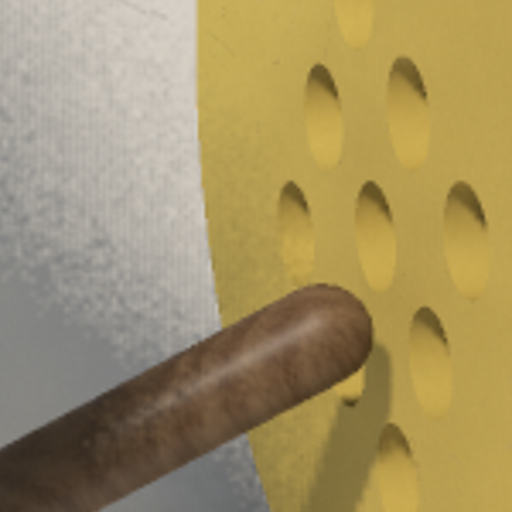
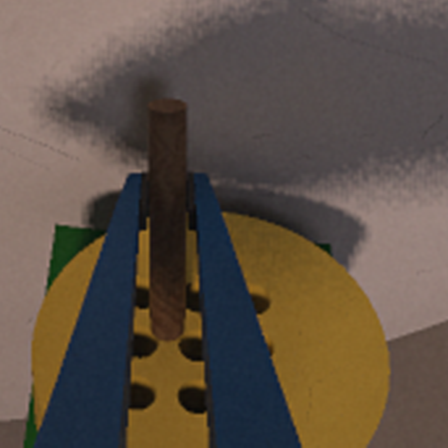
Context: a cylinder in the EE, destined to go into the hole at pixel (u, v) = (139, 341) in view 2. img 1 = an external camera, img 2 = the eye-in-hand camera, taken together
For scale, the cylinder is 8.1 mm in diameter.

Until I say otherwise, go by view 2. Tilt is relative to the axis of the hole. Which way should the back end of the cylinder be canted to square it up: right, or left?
It should be canted right.

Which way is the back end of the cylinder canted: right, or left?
It's canted left.

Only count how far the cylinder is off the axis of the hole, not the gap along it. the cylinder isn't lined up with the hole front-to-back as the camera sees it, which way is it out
back, away from the camera

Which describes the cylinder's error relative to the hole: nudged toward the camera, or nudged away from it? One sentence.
It's nudged away from the camera.

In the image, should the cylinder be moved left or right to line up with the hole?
Left

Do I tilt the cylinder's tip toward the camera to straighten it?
No.

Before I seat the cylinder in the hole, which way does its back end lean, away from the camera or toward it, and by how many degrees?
Away from the camera, by 26 degrees.

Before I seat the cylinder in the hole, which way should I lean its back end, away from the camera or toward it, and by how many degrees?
Toward the camera, by 26 degrees.
